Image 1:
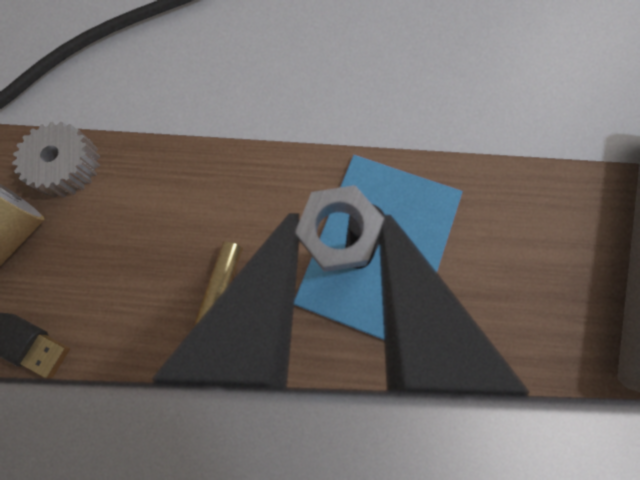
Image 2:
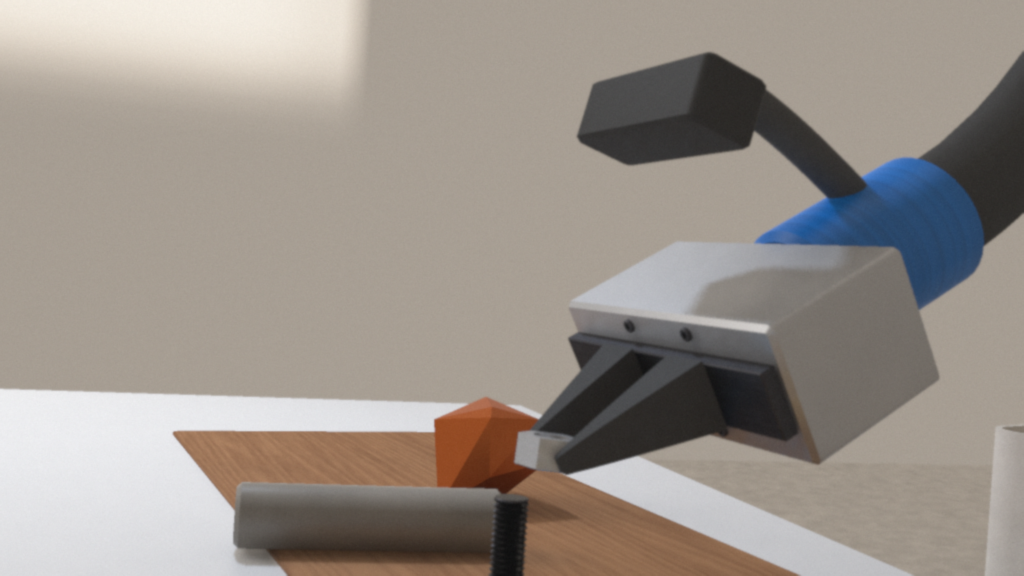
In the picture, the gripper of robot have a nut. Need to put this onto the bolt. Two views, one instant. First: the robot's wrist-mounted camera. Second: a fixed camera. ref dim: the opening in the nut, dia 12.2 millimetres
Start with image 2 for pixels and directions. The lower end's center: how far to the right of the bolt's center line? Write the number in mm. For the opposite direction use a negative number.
11.1
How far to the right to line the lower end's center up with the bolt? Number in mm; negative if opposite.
-11.1
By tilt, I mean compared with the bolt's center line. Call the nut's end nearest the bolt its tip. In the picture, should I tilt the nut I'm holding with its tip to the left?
No
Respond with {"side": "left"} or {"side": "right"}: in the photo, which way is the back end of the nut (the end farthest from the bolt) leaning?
{"side": "right"}
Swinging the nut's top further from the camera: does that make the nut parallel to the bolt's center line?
no
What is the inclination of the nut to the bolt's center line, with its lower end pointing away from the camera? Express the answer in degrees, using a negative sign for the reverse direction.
-2
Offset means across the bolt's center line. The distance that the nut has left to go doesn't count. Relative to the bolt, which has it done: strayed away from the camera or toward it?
toward
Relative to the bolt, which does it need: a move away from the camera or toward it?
away
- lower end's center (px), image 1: x=339, y=234
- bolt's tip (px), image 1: x=367, y=220
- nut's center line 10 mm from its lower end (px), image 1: x=339, y=225
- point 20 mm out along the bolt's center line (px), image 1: x=374, y=195
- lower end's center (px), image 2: x=547, y=467
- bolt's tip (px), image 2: x=511, y=497
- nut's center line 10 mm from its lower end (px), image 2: x=552, y=436
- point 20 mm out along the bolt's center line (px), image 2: x=515, y=436
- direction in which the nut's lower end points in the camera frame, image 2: [-0.14, 0.99, -0.02]
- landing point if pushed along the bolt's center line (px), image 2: x=545, y=502
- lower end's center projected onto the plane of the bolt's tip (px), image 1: x=338, y=245
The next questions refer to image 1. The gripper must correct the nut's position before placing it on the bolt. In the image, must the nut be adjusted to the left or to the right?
To the right
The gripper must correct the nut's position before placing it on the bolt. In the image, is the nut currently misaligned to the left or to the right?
To the left
